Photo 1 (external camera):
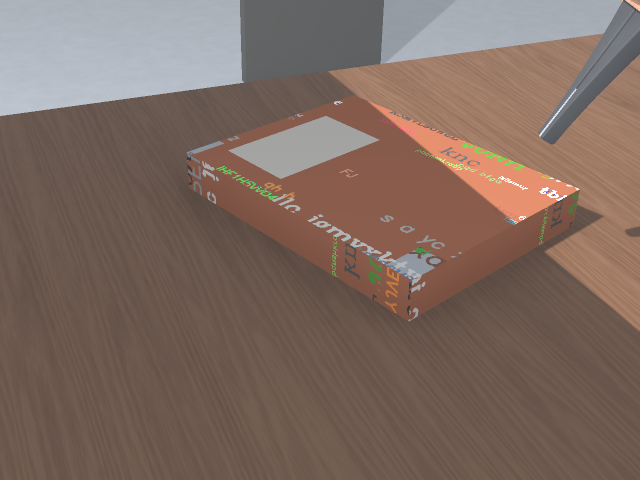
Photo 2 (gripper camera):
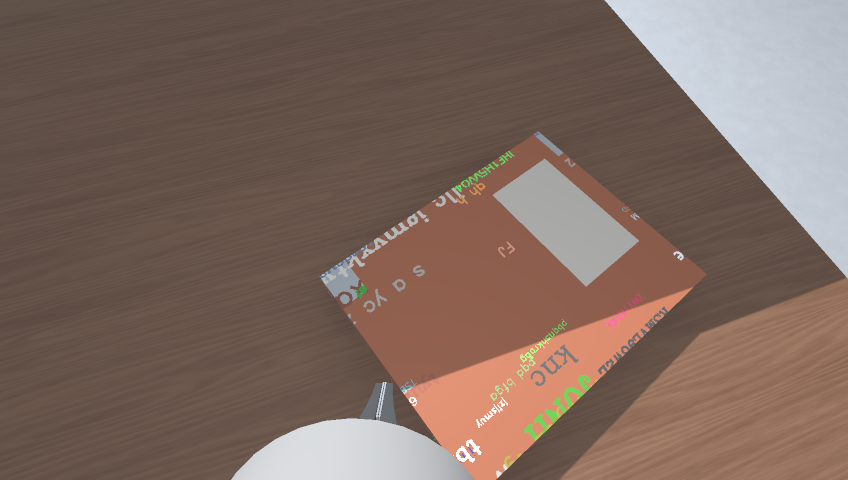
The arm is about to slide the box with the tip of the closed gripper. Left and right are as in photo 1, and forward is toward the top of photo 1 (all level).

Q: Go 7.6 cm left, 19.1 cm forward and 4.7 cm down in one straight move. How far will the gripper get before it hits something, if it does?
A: All the way
